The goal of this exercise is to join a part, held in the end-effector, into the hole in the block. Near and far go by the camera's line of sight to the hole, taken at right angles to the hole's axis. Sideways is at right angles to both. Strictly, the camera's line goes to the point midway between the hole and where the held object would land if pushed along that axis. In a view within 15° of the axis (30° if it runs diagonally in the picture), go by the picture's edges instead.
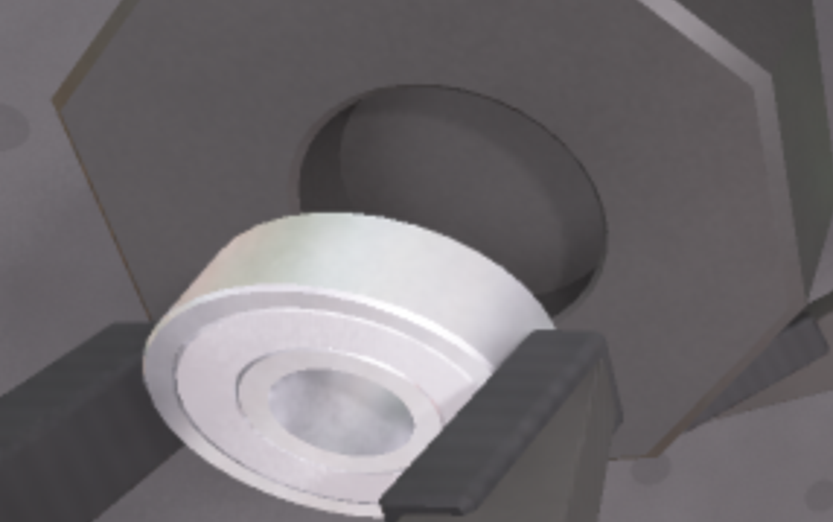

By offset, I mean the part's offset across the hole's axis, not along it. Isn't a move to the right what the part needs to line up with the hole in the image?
No
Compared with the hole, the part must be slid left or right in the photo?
Left
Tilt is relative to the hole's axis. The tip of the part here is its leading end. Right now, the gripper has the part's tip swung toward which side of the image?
Left
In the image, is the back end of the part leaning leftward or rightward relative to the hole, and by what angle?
Rightward, 7°
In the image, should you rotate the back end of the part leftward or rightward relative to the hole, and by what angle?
Leftward, 7°
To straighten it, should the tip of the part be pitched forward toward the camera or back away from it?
The tip should be pitched back away from the camera.
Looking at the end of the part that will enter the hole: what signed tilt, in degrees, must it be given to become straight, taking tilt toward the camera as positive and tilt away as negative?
-10°
